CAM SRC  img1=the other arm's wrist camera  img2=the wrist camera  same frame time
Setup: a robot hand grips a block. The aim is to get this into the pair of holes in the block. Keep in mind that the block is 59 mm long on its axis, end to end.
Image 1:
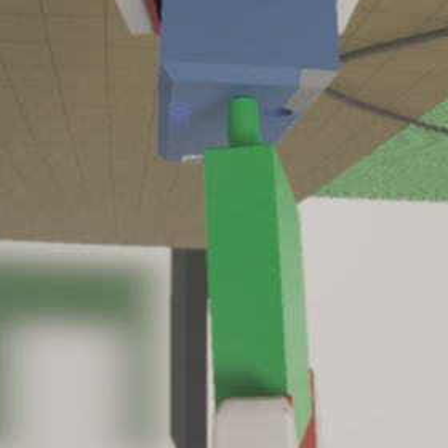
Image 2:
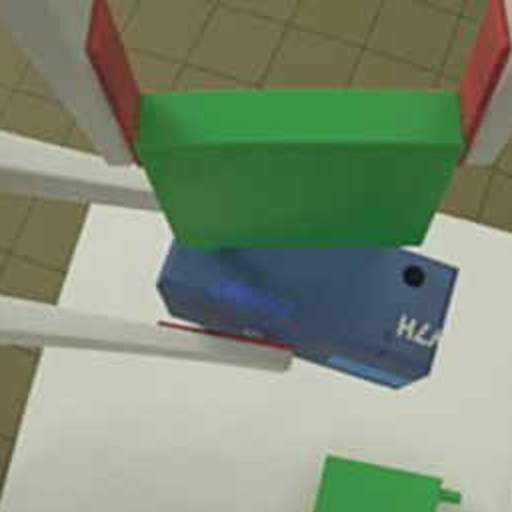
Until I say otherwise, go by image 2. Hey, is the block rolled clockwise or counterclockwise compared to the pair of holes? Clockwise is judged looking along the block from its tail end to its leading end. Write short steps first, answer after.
Across its leading end, its midline runs from [203, 241] to [396, 240]
Matched to the pair of holes, that would run from [209, 214] to [393, 268]
So it's rolled about 18° counterclockwise
So: Counterclockwise

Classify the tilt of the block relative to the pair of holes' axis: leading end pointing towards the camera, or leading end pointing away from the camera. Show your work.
Leading end at [300, 240]
50 mm back along its center line: [299, 139]
If it were straight, that would be at [323, 158]
The difference has a component of 10.8 px away from the camera
At about 5.19 px/mm, that's 10.8 / 5.19 = 2.1 mm
Its tail end leans asin(2.1 / 50) = 2° that way, so its leading end points towards the camera
So: Towards

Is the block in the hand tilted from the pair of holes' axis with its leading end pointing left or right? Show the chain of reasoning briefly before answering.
Leading end at [300, 240]
50 mm back along its center line: [299, 139]
If it were straight, that would be at [323, 158]
The difference has a component of 29.0 px left
At about 5.77 px/mm, that's 29.0 / 5.77 = 5.0 mm
Its tail end leans asin(5.0 / 50) = 6° that way, so its leading end points right
So: Right

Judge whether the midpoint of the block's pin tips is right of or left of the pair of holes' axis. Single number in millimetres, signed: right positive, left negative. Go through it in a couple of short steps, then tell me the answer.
Leading end at [300, 240], pair of holes at [333, 249]
Gap along the axis ≈ 2.0 mm
Pushed straight in, it lands at [299, 243]
Its miss has a component of 34.5 px left
Scale that way ≈ 4.18 px/mm
Offset = 34.5 / 4.18 = 8.3 mm
So: -8.3
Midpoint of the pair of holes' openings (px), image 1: [258, 138]
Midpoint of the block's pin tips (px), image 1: [258, 138]
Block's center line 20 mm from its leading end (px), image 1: [264, 236]
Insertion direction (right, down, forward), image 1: [0.01, -0.99, 0.15]
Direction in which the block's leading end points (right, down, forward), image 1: [-0.05, -0.97, 0.24]
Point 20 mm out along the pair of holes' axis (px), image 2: [345, 223]
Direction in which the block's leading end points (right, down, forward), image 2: [0.01, 0.22, 0.97]
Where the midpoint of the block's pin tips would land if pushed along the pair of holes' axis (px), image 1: [258, 128]
